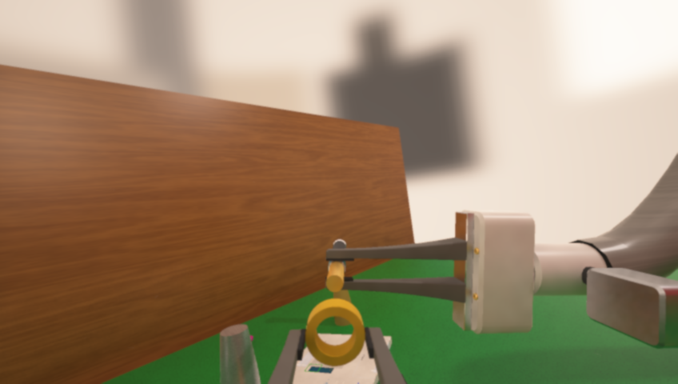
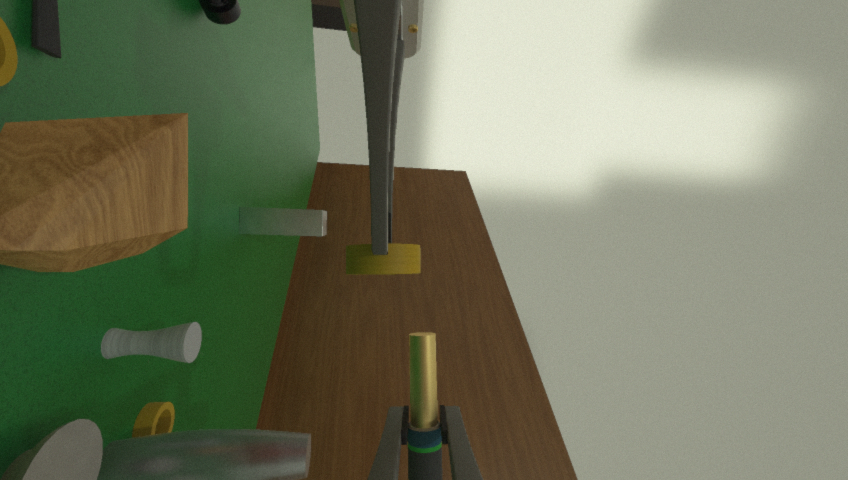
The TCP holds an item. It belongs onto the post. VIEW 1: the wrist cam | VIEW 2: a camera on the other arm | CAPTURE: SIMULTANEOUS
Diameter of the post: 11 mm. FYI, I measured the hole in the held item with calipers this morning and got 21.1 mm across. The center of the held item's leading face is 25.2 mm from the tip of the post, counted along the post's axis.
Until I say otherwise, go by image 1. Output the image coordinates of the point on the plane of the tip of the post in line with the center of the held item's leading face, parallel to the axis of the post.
[336, 307]
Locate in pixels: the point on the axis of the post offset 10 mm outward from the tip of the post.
[333, 288]
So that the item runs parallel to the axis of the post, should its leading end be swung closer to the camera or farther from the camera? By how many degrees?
0.6 degrees closer
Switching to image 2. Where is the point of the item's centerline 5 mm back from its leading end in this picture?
[383, 261]
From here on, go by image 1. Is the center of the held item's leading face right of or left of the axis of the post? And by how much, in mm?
3.0 mm right
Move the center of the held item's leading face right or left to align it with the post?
Left
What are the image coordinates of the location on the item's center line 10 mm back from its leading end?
[335, 335]
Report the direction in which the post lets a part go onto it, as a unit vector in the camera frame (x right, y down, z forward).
[0.03, -0.01, 1.00]
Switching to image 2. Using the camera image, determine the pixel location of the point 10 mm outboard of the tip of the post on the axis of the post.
[421, 309]
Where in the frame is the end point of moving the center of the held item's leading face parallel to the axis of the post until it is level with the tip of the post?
[384, 335]
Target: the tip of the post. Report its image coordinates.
[422, 334]
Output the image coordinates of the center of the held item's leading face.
[383, 273]
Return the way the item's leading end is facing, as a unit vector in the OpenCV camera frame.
[0.02, 1.00, -0.07]
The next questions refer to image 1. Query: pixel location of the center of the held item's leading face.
[335, 326]
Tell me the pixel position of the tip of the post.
[334, 283]
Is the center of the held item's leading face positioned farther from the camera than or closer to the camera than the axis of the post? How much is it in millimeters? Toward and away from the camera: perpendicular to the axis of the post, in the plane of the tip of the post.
15.4 mm farther
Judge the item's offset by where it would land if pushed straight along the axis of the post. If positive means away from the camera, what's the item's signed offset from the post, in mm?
+15.4 mm
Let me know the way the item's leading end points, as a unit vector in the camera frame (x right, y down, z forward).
[-0.02, -0.01, 1.00]
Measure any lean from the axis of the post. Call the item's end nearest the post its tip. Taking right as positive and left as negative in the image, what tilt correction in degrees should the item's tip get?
2.8°
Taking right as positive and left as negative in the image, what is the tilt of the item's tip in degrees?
-2.8°
